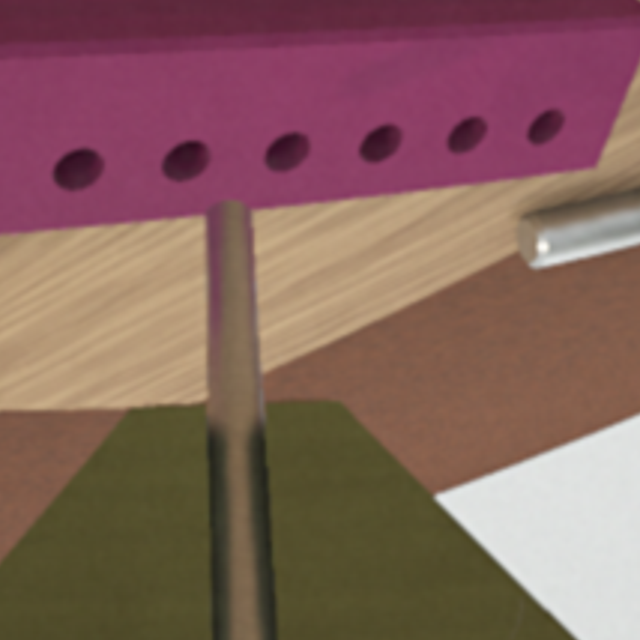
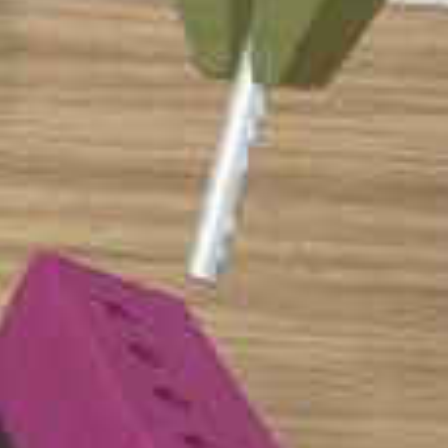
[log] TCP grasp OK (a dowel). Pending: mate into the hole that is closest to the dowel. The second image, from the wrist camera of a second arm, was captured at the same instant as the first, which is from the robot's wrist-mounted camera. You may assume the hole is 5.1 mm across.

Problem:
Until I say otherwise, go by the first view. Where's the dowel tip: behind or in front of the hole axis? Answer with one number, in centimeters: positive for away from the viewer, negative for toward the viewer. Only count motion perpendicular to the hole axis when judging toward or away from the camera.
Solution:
-0.19

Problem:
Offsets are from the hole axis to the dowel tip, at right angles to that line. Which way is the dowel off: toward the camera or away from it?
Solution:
Toward the camera, 1.9 mm.

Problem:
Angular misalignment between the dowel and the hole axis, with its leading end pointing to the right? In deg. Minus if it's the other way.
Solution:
19

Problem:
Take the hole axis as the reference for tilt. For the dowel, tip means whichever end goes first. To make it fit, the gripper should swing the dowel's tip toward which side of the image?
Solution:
Left

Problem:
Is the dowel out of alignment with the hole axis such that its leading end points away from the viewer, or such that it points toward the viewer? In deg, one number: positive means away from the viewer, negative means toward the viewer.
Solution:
8

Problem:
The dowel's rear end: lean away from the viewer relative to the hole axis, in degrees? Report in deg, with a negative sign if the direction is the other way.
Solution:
-8
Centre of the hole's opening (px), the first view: (186,161)
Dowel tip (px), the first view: (228,215)
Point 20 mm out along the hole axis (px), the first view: (270,303)
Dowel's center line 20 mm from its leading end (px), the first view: (234,389)
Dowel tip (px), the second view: (201,281)
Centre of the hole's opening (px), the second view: (147,354)
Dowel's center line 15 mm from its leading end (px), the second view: (234,155)
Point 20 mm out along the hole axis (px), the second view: (224,206)
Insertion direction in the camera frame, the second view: [-0.45, 0.85, 0.27]
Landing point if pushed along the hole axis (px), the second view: (161,358)
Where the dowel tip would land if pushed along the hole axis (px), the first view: (186,144)
